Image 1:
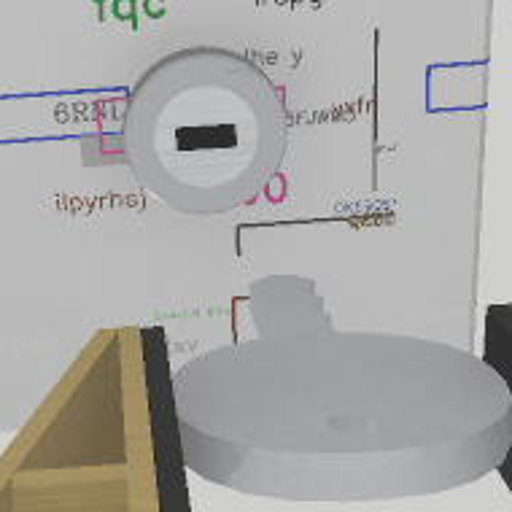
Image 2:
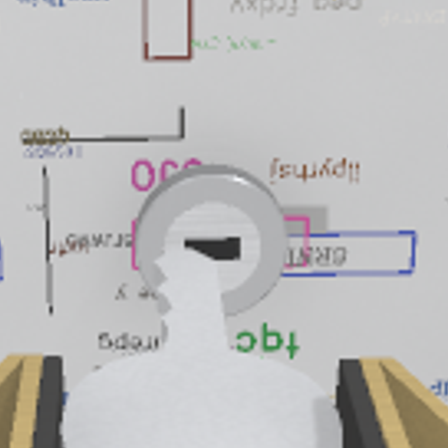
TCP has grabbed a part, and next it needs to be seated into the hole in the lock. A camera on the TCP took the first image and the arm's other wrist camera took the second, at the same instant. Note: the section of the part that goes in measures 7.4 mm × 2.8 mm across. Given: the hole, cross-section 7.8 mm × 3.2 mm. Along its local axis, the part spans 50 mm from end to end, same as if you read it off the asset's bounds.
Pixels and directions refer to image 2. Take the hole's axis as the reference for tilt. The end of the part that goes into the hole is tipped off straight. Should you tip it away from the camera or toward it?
away
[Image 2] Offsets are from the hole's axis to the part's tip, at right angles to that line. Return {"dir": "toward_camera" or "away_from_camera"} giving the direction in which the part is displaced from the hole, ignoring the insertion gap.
{"dir": "toward_camera"}
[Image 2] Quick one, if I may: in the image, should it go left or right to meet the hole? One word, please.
right
